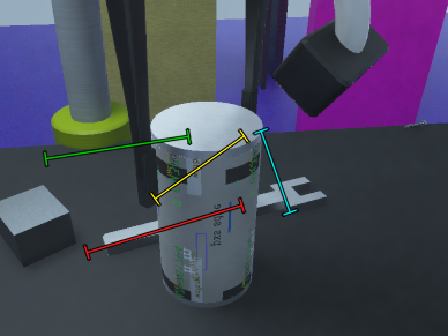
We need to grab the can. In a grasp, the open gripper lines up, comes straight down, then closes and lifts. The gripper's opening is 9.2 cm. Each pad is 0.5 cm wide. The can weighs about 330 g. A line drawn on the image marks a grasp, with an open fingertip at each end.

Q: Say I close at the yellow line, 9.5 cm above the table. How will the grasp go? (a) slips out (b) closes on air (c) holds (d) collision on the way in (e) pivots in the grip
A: c
